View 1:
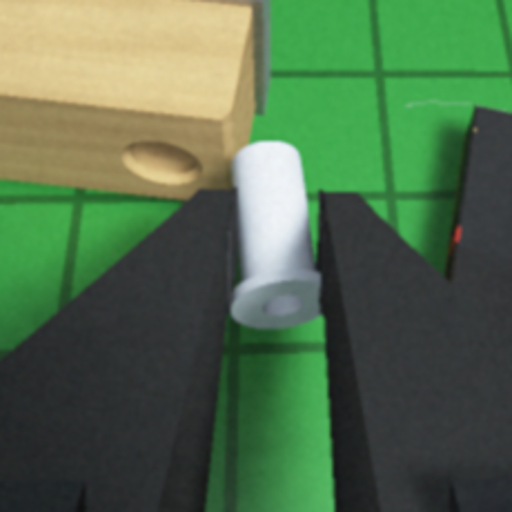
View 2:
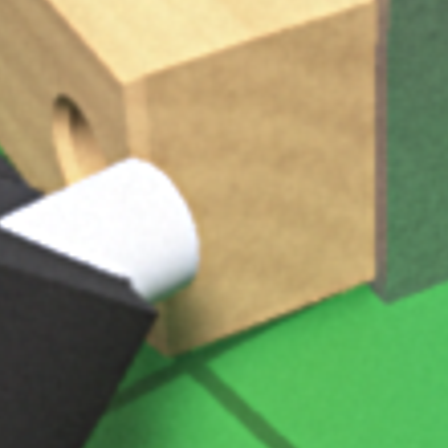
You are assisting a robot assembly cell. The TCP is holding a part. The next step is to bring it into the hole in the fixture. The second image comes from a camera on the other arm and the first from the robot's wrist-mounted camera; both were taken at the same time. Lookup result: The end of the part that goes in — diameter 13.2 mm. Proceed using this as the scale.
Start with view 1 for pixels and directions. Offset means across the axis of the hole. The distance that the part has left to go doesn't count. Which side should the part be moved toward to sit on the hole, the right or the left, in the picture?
left
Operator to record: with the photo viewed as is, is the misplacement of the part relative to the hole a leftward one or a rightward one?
Rightward
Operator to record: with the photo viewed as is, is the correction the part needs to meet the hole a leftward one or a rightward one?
Leftward
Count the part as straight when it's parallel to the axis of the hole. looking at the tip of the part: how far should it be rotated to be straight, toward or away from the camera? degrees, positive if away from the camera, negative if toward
-7°
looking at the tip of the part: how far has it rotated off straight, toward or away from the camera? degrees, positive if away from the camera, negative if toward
+7°
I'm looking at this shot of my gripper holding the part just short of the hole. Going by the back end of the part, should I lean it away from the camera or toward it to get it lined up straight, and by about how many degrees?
Away from the camera, 7°
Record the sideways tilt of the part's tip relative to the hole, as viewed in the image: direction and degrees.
Left, 13°
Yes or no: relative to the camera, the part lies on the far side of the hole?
No
